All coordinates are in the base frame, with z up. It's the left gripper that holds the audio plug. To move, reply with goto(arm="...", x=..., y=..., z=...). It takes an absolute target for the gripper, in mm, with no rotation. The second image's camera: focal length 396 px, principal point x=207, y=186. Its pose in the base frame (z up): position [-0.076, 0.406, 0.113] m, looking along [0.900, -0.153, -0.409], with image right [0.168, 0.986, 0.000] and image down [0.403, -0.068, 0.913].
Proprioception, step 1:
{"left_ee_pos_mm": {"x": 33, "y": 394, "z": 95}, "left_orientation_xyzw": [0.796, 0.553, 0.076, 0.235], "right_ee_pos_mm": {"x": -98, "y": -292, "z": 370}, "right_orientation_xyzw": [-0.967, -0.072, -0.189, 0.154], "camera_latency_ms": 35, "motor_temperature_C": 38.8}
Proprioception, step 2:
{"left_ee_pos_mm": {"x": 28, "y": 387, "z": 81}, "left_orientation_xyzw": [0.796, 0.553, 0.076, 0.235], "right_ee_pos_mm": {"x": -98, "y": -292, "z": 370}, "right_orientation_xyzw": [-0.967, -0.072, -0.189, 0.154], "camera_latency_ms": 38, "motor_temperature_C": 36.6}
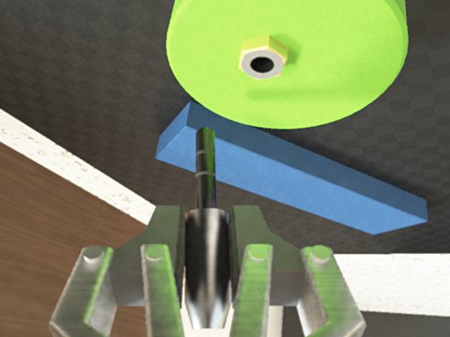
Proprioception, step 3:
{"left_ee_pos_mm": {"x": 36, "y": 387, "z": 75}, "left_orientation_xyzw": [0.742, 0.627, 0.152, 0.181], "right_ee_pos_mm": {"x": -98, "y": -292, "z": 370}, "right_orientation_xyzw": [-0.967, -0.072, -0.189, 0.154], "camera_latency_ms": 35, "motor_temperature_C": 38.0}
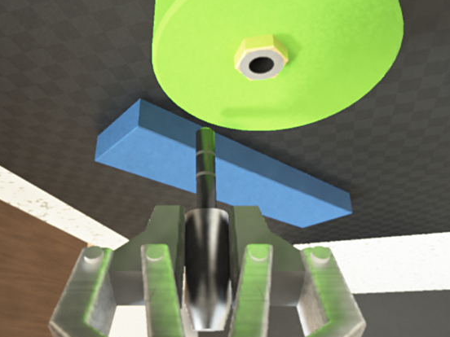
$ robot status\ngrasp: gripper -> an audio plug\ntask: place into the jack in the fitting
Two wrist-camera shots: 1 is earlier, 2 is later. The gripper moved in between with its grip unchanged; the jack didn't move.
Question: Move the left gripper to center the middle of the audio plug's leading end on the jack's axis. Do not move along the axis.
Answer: goto(arm="left", x=10, y=407, z=75)

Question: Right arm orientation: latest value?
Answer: [-0.967, -0.072, -0.189, 0.154]
